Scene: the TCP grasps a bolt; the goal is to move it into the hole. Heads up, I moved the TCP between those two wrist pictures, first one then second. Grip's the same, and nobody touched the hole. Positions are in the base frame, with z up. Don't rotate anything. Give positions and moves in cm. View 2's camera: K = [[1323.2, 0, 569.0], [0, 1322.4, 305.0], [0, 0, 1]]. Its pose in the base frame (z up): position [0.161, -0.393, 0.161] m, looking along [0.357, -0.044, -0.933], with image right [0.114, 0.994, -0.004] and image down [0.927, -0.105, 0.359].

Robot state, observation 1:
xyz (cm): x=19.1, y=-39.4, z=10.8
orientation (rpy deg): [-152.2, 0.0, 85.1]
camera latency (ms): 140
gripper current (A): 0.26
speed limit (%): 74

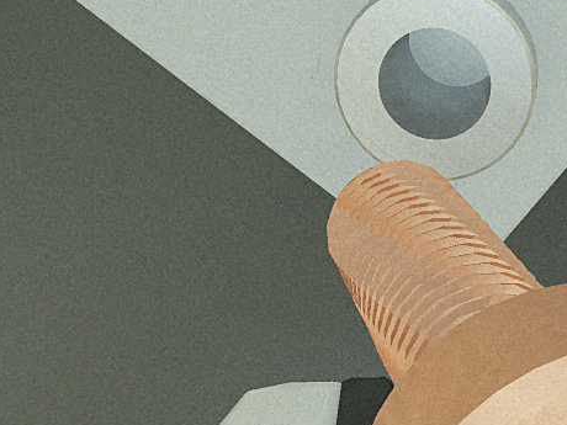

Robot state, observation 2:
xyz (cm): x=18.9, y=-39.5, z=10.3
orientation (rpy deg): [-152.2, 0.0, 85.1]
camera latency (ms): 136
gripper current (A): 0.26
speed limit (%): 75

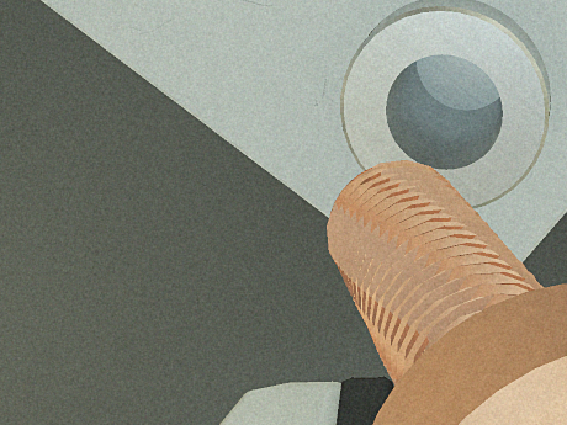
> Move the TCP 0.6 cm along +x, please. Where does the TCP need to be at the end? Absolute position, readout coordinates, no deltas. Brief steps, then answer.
Now at x=18.9, y=-39.5, z=10.3
Move by x=0.6, y=0.0, z=0.0
x: 18.9 + 0.6 = 19.5
y: -39.5 + 0.0 = -39.5
z: 10.3 + 0.0 = 10.3
Answer: x=19.5, y=-39.5, z=10.3
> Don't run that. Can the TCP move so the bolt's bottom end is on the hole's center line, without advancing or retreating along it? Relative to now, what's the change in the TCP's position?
x=0.0, y=0.0, z=0.0
